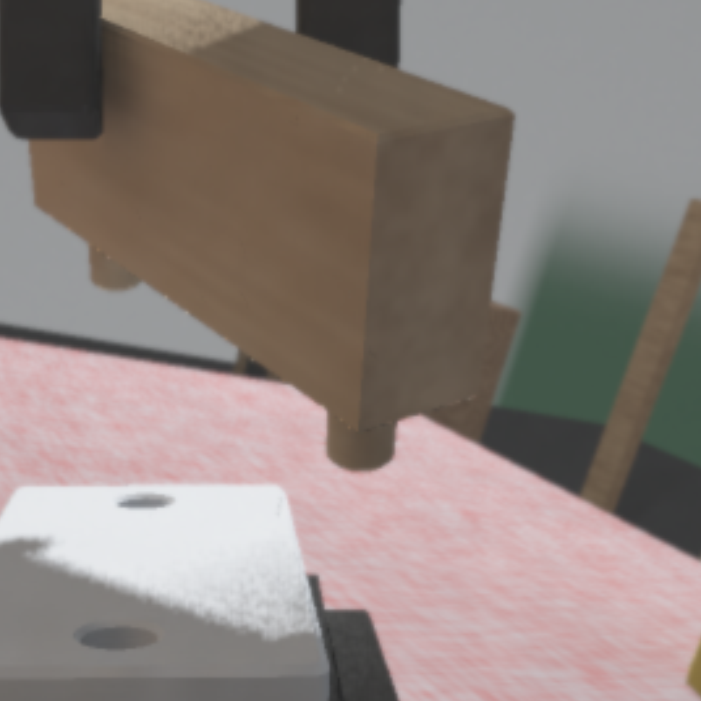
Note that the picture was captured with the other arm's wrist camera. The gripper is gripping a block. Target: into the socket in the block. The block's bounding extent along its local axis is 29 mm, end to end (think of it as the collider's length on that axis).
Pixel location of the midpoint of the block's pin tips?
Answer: (223, 360)

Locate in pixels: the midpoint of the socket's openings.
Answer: (133, 556)

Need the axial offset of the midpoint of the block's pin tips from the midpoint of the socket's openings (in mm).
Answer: 18.5 mm

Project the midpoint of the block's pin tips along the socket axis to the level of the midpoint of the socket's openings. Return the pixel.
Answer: (223, 542)

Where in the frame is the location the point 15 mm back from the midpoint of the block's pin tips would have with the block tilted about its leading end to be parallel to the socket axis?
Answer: (223, 195)

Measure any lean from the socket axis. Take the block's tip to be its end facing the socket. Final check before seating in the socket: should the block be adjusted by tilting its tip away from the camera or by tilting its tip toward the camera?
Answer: It should be adjusted by tilting its tip 17° toward the camera.

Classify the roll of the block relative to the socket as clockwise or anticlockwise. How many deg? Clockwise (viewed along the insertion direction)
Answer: Anticlockwise, 30°

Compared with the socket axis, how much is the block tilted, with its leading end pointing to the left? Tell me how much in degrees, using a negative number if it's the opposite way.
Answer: -1

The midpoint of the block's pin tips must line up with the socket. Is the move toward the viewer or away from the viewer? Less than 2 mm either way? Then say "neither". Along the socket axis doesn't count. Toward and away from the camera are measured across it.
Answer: Toward

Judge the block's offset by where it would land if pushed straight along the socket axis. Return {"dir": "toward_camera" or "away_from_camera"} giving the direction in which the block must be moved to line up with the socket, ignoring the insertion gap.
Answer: {"dir": "toward_camera"}

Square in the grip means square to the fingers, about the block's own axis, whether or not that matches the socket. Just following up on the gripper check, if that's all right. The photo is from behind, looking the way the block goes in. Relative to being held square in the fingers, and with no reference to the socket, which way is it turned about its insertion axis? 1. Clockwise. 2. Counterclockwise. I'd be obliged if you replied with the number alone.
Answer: 2

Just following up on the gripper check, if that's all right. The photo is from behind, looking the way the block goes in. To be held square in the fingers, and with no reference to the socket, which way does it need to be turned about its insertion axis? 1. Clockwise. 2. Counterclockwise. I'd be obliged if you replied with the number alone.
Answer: 1

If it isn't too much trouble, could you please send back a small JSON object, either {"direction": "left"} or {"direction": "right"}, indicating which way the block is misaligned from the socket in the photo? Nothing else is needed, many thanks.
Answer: {"direction": "right"}

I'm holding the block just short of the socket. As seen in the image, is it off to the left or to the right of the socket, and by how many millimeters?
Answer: To the right, 9.2 mm
